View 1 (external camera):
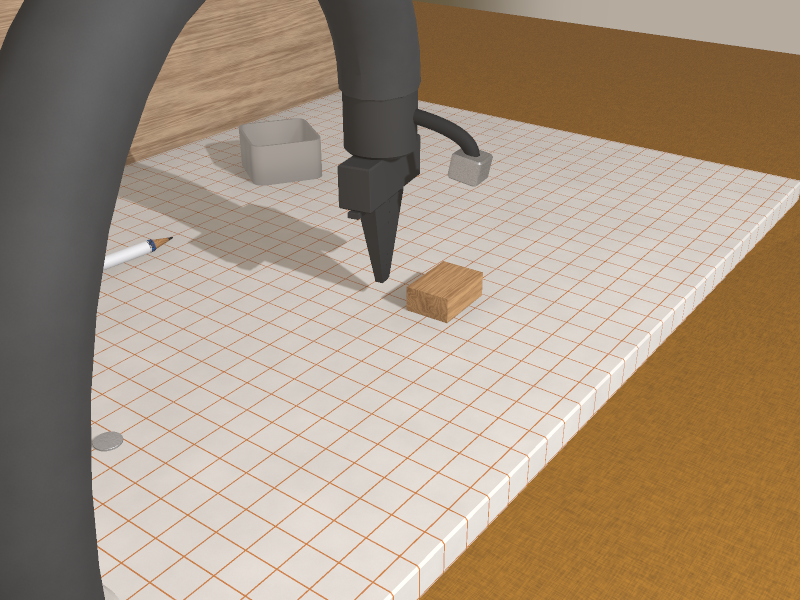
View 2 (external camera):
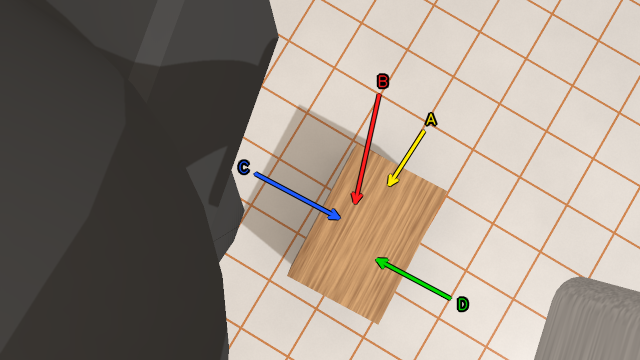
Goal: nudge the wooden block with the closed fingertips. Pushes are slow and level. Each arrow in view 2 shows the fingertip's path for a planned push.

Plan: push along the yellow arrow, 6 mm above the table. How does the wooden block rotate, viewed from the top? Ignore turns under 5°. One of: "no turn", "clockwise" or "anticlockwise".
no turn
